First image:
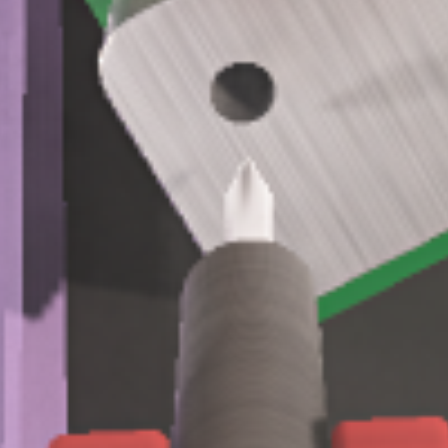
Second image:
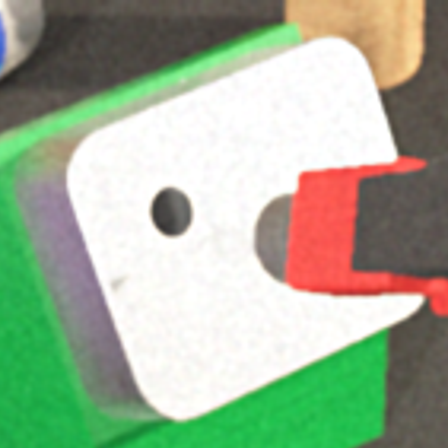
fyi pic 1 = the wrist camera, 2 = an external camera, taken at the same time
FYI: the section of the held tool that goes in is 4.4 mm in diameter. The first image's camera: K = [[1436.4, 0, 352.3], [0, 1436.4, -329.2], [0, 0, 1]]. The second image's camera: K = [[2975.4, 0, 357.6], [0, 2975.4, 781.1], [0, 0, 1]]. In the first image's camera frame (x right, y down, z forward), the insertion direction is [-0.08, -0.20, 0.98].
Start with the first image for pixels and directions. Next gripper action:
Shift the held tool 4 mm toward the camera. Then slide it straight in.
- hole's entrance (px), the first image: (242, 92)
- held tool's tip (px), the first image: (248, 162)
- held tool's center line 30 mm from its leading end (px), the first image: (249, 351)
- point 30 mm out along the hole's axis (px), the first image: (243, 257)
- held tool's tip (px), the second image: (198, 244)
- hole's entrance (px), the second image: (171, 212)
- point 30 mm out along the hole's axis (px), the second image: (293, 202)
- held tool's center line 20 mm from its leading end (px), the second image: (279, 239)
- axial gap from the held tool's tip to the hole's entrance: 7 mm
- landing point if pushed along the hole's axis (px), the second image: (172, 246)
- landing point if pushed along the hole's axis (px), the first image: (248, 129)
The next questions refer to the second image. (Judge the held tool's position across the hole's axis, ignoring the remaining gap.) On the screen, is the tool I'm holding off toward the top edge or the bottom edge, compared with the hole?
bottom
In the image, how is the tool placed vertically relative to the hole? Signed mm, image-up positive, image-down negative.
-4 mm
